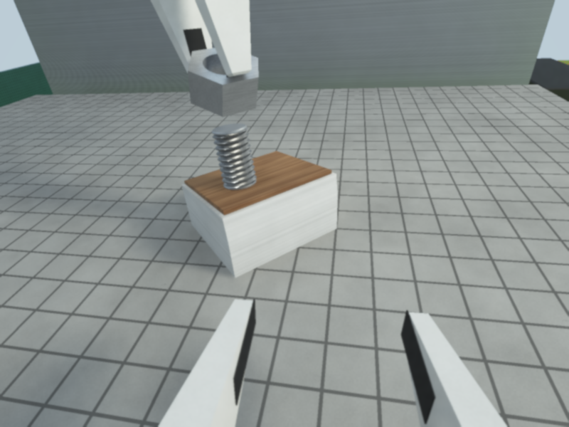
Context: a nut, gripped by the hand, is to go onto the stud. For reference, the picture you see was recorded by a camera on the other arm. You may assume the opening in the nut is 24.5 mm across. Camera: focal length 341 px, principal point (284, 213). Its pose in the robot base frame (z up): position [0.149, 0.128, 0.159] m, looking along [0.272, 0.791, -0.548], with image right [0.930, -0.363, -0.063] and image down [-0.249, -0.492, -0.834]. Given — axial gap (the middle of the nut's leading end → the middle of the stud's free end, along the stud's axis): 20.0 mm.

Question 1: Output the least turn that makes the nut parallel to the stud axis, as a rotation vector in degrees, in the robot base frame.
[-26, -6, 0]
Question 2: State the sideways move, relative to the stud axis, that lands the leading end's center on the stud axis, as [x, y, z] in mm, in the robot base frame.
[-0.8, 3.0, -0.4]
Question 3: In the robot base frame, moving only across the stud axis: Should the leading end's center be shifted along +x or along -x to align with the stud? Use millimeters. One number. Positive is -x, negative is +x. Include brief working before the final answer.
Move right ≈ -1.3 mm, along [0.98, -0.17, 0.05]
Move to the far side ≈ 2.8 mm, along [0.18, 0.98, -0.11]
x: -1.3 × 0.98 + 2.8 × 0.18 = -0.8 mm
Answer: +0.8
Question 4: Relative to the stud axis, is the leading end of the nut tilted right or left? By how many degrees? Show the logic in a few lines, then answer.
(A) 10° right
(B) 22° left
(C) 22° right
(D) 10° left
Leading end at (224, 96)
10 mm back along its center line: (224, 80)
If it were straight, that would be at (221, 78)
The difference has a component of 2.9 px right
At about 1.68 px/mm, that's 2.9 / 1.68 = 1.7 mm
Its back end leans asin(1.7 / 10) = 10° that way, so its leading end points left
Answer: D
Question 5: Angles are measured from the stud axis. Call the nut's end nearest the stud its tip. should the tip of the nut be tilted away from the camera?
no
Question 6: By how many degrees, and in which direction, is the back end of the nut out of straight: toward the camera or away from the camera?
25°, toward the camera
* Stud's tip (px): (229, 127)
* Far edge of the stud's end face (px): (228, 124)
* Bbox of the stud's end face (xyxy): [212, 123, 245, 132]
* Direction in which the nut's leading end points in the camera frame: [-0.13, 0.63, 0.76]
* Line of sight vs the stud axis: 78°
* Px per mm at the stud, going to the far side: 0.3
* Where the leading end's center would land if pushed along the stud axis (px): (231, 128)
